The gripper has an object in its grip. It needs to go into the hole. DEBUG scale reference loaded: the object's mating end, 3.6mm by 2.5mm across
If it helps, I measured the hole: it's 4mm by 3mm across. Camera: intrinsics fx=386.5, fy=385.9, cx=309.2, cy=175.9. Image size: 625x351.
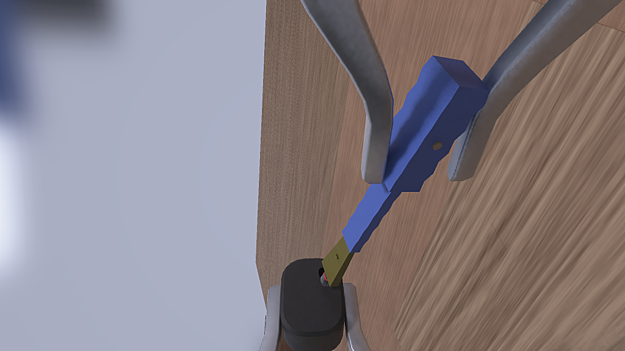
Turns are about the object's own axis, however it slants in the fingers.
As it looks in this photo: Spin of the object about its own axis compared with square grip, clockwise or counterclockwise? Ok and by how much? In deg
14.7° counterclockwise
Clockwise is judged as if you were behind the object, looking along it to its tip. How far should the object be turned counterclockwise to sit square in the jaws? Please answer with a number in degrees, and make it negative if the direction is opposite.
-14.7
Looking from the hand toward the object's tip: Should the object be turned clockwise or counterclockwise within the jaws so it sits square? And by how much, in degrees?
14.7° clockwise
